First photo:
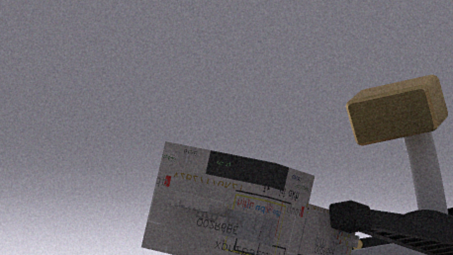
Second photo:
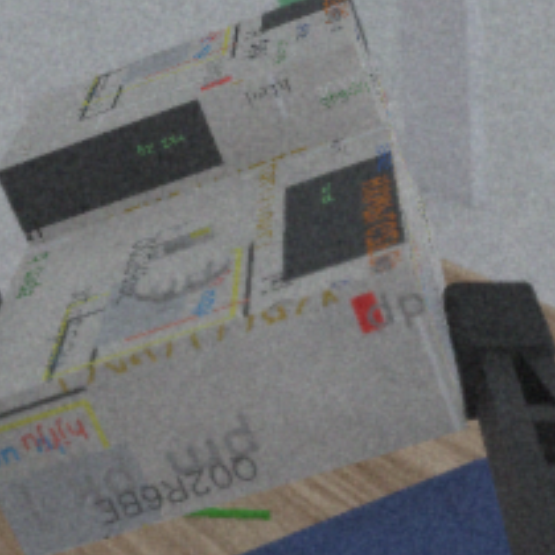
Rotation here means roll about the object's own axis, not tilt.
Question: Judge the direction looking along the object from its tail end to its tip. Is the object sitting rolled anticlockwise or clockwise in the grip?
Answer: Anticlockwise
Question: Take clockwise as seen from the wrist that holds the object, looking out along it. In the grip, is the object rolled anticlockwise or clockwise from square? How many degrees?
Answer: 20° anticlockwise
